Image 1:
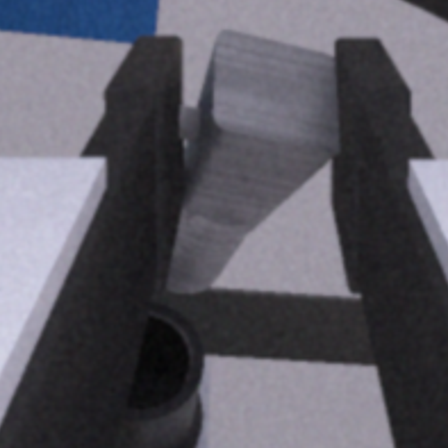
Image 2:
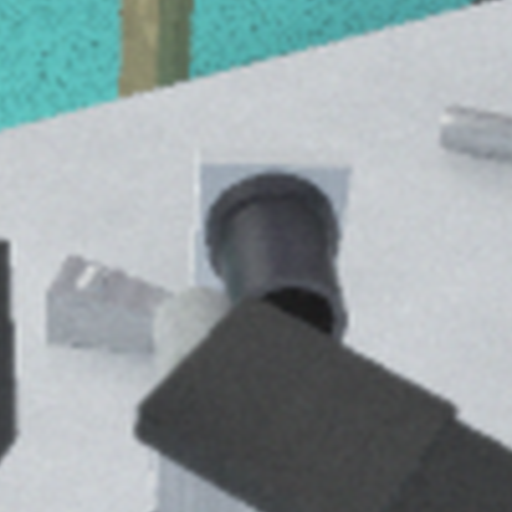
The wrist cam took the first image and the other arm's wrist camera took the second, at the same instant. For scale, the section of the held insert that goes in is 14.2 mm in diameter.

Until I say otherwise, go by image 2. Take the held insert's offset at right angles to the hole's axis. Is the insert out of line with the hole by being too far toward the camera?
Yes
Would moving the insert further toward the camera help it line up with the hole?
No
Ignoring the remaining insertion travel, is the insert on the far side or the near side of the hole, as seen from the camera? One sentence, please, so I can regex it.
It is on the near side.
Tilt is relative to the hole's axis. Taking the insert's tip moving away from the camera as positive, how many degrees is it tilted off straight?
11°
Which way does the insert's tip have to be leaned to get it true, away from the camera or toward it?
Toward
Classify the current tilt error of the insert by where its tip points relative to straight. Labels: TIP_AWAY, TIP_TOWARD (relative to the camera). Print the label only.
TIP_AWAY
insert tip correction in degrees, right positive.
2
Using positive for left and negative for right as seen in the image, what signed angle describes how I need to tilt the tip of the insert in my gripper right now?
-2°
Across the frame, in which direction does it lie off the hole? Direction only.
left
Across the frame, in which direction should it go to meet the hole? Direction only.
right
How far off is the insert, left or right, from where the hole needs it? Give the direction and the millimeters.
14.7 mm left
